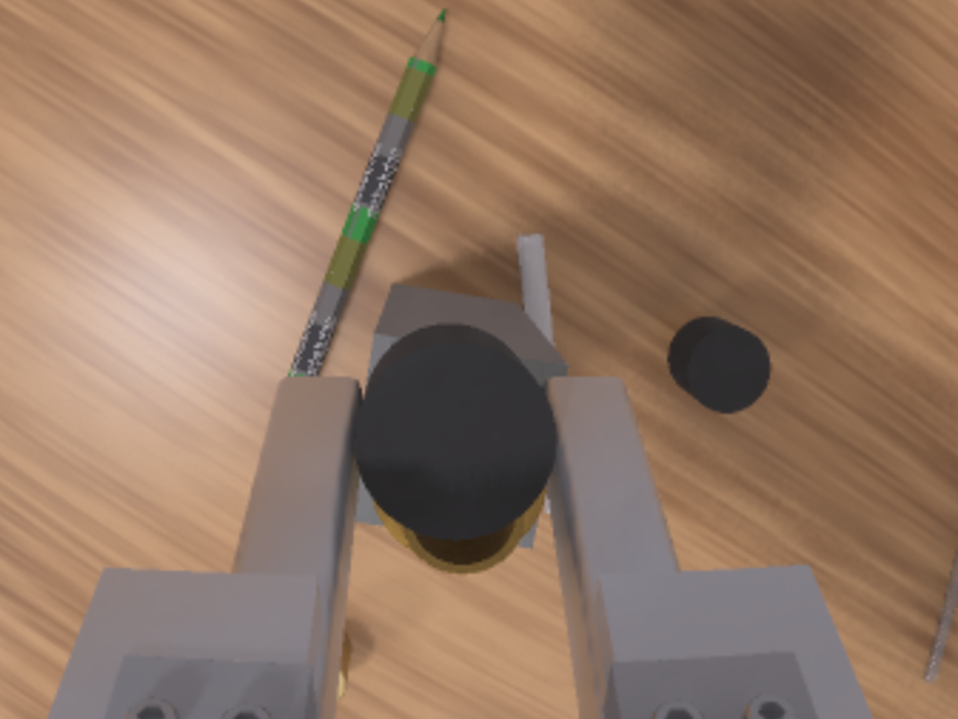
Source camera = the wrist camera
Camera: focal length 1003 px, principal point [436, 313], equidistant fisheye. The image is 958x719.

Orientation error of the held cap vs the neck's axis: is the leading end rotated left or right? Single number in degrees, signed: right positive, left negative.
-0.9
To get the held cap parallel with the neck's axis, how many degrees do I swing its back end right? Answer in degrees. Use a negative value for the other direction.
-0.9
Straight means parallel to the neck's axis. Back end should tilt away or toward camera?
away
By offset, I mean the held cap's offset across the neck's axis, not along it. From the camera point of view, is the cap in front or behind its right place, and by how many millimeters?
In front, 17.3 mm
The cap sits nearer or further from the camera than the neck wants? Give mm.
Nearer, 17.3 mm.
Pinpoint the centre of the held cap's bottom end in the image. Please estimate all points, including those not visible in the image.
[449, 407]
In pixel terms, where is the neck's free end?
[463, 516]
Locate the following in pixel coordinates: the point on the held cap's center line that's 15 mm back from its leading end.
[452, 427]
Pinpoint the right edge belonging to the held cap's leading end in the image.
[533, 397]
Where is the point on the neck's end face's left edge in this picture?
[400, 523]
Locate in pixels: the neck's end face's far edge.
[470, 574]
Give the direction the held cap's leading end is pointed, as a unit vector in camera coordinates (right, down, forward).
[-0.02, -0.08, 1.00]
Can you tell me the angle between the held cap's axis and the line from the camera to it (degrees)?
10.3 deg
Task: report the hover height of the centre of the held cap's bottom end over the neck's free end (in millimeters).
0.8 mm
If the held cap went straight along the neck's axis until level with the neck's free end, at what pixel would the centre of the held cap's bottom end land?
[448, 406]
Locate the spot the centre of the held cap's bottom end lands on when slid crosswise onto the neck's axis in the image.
[463, 517]
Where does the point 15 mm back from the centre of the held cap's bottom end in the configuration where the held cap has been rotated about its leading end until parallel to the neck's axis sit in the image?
[451, 431]
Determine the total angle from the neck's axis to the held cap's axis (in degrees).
2.3 deg
